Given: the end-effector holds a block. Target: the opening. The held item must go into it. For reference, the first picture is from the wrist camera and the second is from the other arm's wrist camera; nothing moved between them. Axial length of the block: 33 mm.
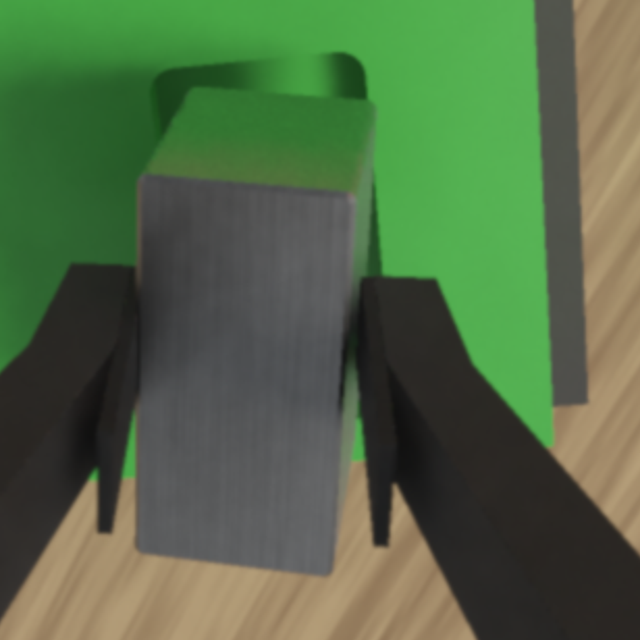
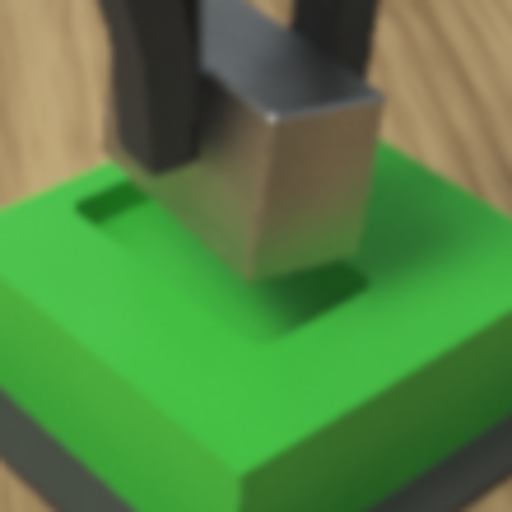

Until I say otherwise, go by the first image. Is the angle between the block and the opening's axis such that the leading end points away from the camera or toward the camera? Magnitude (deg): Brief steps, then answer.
If it were straight, the block would be seen about 24° from end-on
It's seen about 26° from end-on
Its back end leans 26 - 24 = 2° away from the camera, so its leading end points toward the camera
Answer: toward, 2°
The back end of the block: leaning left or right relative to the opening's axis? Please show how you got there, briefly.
Leading end at [274, 270]
30 mm back along its center line: [242, 374]
If it were straight, that would be at [273, 369]
The difference has a component of 31.8 px left
At about 8.2 px/mm, that's 31.8 / 8.2 = 3.9 mm
Its back end leans asin(3.9 / 30) = 7° that way, so its leading end points right
Answer: left
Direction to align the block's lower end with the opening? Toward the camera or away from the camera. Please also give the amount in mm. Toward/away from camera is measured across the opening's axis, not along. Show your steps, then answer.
The first image: leading end at [274, 270], opening at [275, 249]
The second image: leading end at [224, 202], opening at [218, 243]
Let g be the gap along the axis, d the offset away from the first image's camera, and s the offset to the right in the first image
s ≈ 0.0 mm
In the first image it looks 2.9 mm out along the axis: 0.39 g + 0.92 d = 2.9
In the second image it looks 7.9 mm out along the axis: 0.8 g + 0.48 d - 0.35 s = 7.9
Solving: g = 10.7 mm, d = -1.4 mm
Answer: away, 1.4 mm
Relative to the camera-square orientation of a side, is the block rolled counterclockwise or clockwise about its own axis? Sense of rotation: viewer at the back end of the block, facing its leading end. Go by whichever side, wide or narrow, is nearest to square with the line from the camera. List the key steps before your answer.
Across its leading end, its midline runs from [189, 262] to [361, 278]
Square to the camera, that would run from [192, 244] to [357, 296]
So it's rolled about 13° counterclockwise
Answer: counterclockwise
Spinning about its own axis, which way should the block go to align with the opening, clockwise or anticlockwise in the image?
It should go anticlockwise.
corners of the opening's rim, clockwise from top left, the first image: [146, 70], [364, 49], [394, 416], [193, 431]
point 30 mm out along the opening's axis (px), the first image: [274, 340]
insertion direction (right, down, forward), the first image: [0.05, -0.34, 0.94]
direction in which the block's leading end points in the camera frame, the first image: [0.18, -0.36, 0.92]
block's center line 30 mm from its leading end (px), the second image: [243, 59]
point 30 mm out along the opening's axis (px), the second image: [222, 113]
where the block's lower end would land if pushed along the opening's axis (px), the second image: [222, 247]
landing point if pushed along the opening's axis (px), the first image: [274, 240]
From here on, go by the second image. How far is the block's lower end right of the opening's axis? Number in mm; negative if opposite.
+0.8
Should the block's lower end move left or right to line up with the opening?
left
